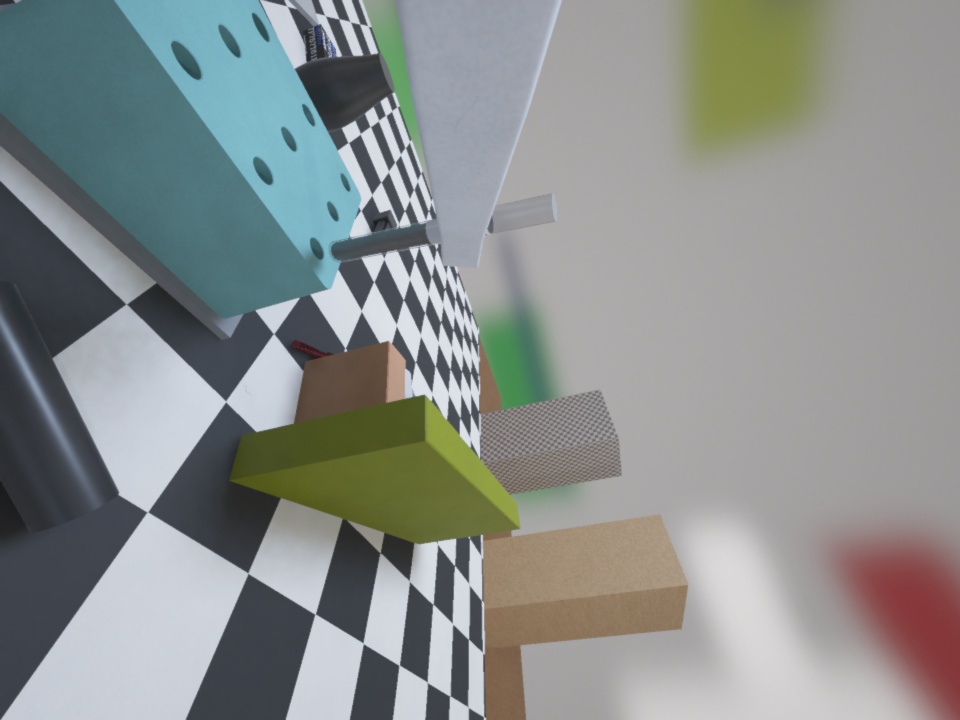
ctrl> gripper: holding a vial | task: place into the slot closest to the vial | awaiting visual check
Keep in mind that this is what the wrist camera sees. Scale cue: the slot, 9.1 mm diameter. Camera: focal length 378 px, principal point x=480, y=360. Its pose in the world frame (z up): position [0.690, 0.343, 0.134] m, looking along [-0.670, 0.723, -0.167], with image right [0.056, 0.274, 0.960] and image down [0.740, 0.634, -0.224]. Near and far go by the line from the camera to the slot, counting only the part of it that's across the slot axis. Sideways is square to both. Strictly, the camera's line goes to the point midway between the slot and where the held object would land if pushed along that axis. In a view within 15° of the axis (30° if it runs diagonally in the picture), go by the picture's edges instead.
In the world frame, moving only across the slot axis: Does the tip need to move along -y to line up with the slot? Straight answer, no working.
Yes

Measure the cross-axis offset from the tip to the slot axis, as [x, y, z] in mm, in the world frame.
[-3.2, -2.2, 0.0]

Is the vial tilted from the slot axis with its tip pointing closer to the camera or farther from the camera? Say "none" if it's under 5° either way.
Farther

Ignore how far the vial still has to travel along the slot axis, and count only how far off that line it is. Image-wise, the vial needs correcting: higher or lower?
Higher

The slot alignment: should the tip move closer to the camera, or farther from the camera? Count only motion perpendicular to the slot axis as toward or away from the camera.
Farther

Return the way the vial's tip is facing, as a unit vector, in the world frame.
[-0.26, 0.05, -0.96]

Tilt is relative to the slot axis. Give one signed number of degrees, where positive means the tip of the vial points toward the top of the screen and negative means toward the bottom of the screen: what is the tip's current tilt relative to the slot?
4

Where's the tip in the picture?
x=335, y=252

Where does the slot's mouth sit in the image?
x=317, y=248

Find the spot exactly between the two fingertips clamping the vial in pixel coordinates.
x=462, y=232

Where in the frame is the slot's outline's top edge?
x=312, y=237

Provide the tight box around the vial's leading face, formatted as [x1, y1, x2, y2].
[328, 242, 342, 261]

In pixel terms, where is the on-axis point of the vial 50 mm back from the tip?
x=445, y=229

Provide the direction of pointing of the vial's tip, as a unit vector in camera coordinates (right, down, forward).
[-0.93, 0.05, 0.37]

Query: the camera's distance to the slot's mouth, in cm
17.4 cm

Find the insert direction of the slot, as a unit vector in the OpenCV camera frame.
[-0.96, 0.22, 0.17]

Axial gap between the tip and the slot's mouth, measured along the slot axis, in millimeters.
8 mm

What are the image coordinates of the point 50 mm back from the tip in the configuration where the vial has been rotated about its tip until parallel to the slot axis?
x=452, y=216

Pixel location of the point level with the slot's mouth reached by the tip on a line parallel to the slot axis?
x=318, y=257

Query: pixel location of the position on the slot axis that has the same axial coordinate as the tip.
x=334, y=243
